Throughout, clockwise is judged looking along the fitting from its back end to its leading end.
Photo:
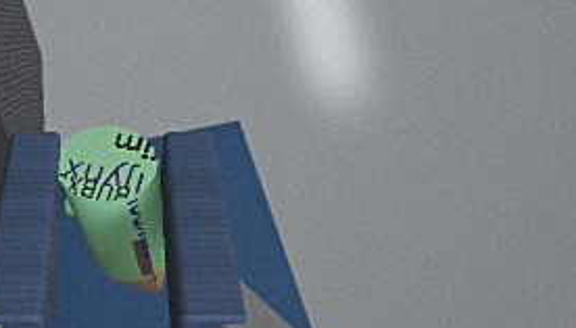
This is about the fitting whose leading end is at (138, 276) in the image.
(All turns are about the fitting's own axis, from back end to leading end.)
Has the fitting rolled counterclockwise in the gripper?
no
